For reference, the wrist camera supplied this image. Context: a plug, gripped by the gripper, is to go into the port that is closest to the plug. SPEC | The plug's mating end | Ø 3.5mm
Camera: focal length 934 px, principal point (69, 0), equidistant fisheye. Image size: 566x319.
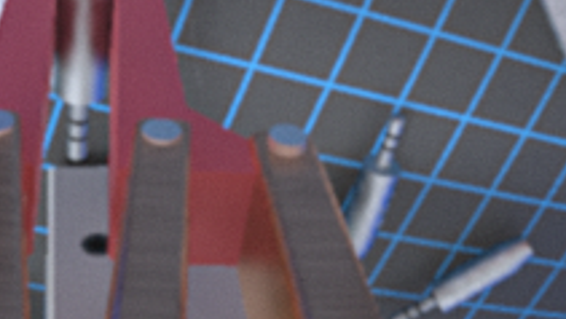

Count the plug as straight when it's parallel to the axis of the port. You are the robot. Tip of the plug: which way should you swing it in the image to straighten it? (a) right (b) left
a
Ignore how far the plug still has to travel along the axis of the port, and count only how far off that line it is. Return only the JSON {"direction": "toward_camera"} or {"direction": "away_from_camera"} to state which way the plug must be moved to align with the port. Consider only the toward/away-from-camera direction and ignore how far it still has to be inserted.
{"direction": "away_from_camera"}
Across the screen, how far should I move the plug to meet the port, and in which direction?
4.3 mm to the right
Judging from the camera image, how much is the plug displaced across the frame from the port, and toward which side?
4.3 mm toward the left
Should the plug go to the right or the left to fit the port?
It should go to the right.
